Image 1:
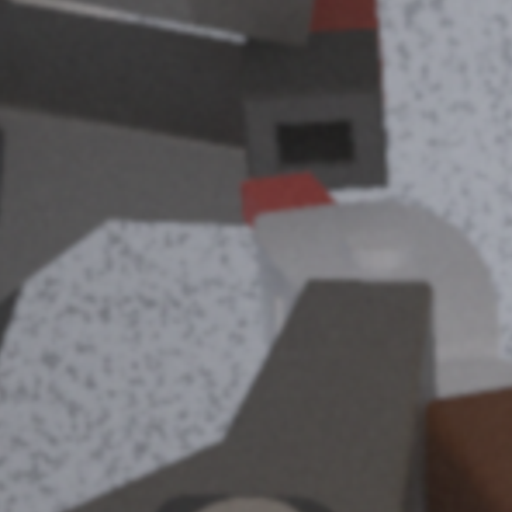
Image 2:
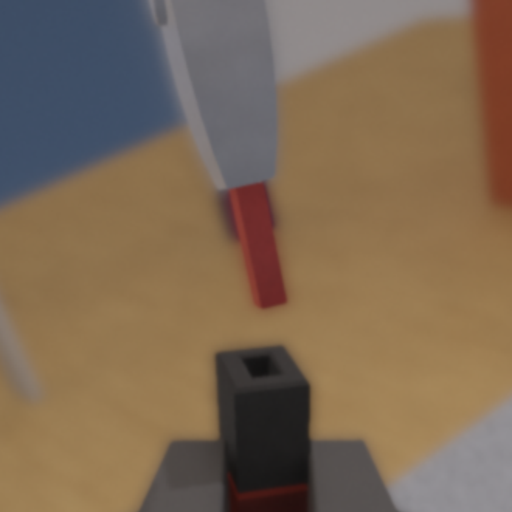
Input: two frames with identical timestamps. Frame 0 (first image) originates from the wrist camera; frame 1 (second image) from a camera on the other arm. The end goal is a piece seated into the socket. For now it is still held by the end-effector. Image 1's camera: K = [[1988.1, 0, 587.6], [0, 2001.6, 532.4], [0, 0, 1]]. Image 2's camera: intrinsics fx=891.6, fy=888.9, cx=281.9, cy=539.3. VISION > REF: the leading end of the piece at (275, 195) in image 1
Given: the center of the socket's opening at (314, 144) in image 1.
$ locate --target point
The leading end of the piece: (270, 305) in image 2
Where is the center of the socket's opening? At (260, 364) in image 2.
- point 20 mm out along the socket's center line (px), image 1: (311, 275)
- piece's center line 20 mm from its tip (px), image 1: (354, 285)
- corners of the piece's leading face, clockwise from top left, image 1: (238, 180), (308, 171), (311, 209), (242, 218)
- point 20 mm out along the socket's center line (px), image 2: (256, 151)
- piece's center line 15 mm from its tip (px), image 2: (234, 133)
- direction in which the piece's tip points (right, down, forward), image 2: [0.21, 0.91, 0.36]
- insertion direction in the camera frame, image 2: [0.00, 0.81, 0.58]
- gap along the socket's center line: 7.0 mm
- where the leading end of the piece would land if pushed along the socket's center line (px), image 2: (271, 374)
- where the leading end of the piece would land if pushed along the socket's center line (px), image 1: (278, 152)

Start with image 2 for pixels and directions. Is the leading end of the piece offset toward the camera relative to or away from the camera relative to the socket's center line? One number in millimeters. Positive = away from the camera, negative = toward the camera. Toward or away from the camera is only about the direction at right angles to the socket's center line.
-2.4

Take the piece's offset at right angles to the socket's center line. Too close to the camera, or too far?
Too close.

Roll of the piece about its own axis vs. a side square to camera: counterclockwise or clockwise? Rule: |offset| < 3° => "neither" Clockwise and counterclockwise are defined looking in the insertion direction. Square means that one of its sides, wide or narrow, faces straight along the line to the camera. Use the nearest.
counterclockwise

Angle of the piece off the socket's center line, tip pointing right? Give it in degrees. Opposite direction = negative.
11

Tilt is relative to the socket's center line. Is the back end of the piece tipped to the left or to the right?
left

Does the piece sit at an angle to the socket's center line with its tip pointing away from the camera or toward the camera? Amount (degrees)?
14° toward

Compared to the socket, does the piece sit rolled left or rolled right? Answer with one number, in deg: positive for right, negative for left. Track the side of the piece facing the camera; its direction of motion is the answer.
-2

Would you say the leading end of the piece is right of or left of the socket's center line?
right

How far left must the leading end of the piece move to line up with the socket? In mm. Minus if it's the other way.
1.1
